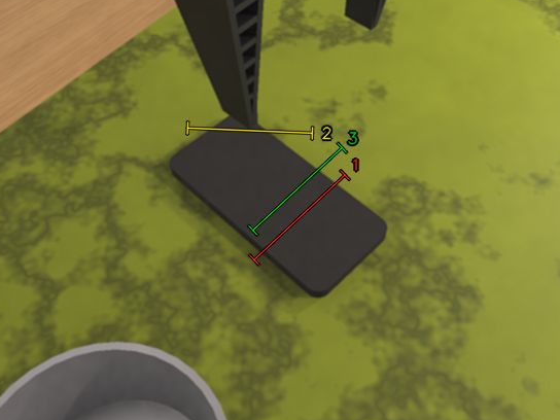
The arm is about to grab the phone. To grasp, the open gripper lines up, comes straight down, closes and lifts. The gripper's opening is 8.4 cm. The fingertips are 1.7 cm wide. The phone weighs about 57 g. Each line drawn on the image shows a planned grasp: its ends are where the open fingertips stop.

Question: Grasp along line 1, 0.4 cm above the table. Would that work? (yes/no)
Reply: yes
